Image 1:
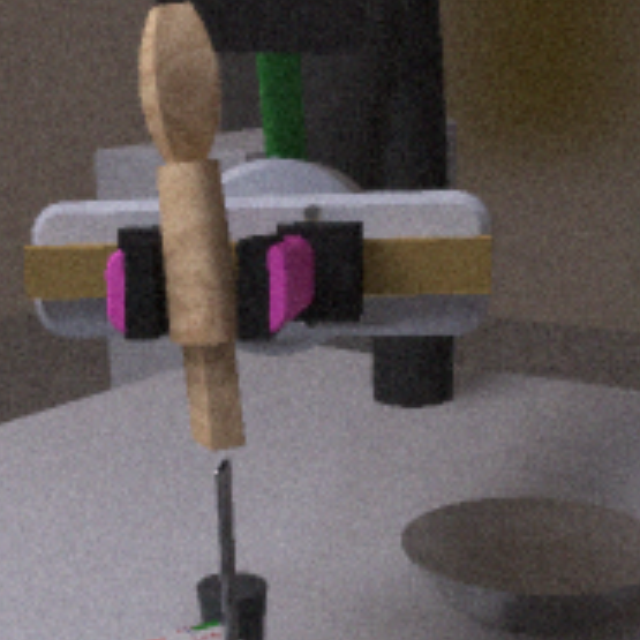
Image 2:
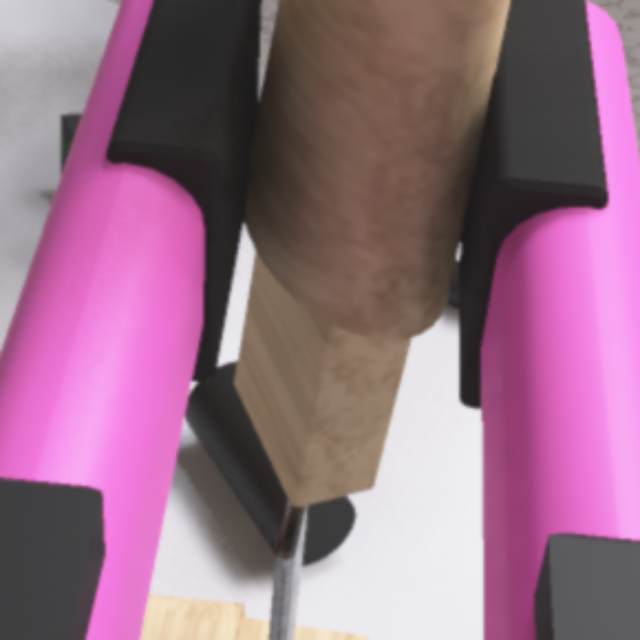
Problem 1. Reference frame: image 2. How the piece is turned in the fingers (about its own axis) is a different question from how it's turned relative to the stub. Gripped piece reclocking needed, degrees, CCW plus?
-27°
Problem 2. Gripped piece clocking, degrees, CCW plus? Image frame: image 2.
+27°
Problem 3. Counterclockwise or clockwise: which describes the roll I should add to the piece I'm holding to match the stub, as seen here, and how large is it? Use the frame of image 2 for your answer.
Clockwise, 32°.
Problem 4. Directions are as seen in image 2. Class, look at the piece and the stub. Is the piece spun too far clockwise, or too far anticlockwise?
anticlockwise
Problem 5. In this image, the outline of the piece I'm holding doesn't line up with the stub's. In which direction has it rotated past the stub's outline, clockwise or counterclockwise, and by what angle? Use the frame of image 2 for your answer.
Counterclockwise, 32°.
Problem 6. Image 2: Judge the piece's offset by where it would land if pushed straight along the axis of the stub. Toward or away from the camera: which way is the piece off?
Away from the camera
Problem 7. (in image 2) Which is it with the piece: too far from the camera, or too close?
Too far from the camera, 4.1 mm.
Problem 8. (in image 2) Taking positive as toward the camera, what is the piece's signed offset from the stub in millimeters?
-4.1 mm
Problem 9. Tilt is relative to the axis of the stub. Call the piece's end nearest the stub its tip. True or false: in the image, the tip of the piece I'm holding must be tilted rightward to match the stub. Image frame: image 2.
True
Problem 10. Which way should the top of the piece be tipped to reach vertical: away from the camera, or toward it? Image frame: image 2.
away
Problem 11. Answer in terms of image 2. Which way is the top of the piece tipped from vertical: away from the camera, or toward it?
toward
